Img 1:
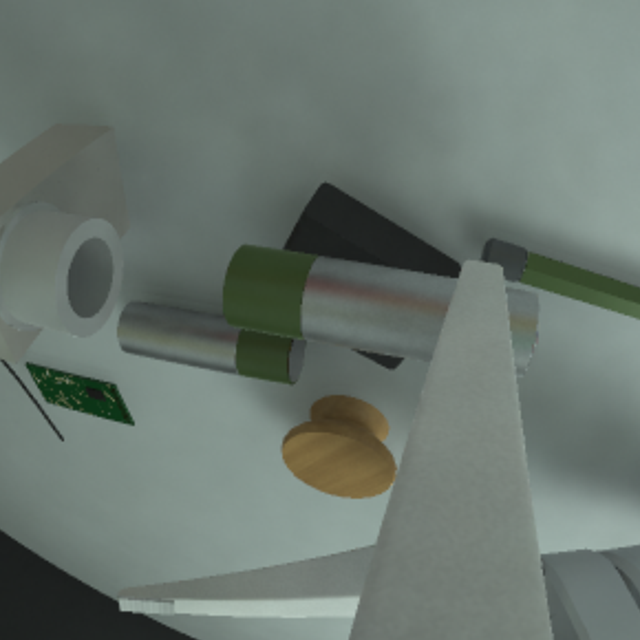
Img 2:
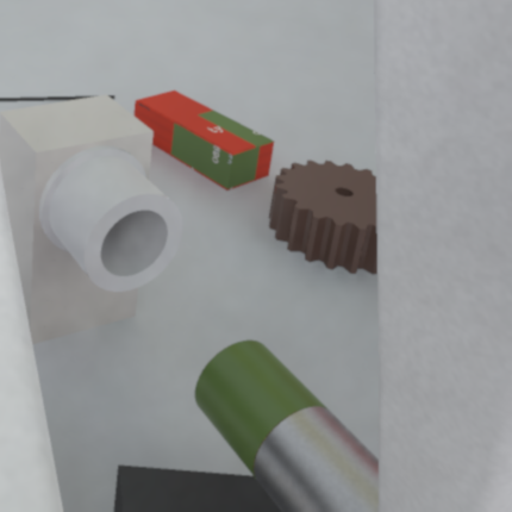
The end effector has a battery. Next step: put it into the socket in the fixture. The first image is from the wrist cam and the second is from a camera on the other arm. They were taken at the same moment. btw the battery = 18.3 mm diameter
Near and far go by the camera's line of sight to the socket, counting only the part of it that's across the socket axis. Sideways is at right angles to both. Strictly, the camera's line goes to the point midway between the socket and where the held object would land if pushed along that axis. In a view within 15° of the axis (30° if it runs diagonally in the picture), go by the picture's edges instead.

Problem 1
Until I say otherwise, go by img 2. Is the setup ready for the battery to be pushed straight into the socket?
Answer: Not yet. Move the battery 3.9 mm right and 5.1 mm towards the camera. Then push it straight in.
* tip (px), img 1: (238, 285)
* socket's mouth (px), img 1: (91, 278)
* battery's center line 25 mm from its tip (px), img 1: (345, 303)
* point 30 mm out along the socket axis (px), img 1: (194, 298)
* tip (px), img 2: (231, 376)
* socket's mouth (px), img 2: (134, 243)
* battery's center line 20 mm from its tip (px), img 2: (303, 456)
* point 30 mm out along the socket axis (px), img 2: (210, 324)
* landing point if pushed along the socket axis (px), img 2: (133, 265)
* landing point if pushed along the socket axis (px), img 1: (105, 261)
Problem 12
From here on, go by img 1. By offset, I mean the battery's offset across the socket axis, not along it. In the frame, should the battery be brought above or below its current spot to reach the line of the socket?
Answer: Below
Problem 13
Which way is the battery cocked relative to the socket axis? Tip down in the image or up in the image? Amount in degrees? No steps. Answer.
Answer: 0 deg
